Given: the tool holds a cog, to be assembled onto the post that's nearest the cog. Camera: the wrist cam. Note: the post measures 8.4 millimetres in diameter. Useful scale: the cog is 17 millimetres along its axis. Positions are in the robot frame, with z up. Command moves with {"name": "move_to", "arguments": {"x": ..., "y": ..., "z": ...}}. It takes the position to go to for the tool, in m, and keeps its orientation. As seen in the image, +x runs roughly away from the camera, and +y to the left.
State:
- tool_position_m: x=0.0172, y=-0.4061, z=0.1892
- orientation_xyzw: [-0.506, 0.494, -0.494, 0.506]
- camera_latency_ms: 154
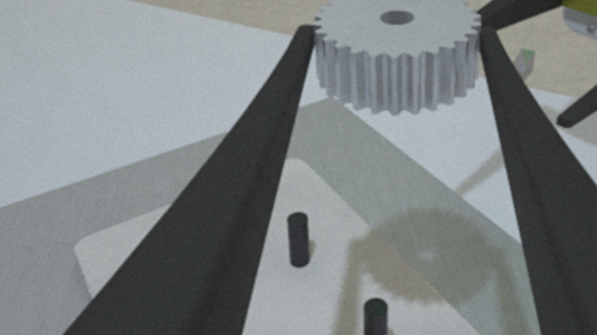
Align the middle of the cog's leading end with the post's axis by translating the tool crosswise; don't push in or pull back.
{"name": "move_to", "arguments": {"x": 0.0104, "y": -0.4001, "z": 0.1892}}

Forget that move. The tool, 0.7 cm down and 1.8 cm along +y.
{"name": "move_to", "arguments": {"x": 0.0172, "y": -0.3881, "z": 0.1822}}
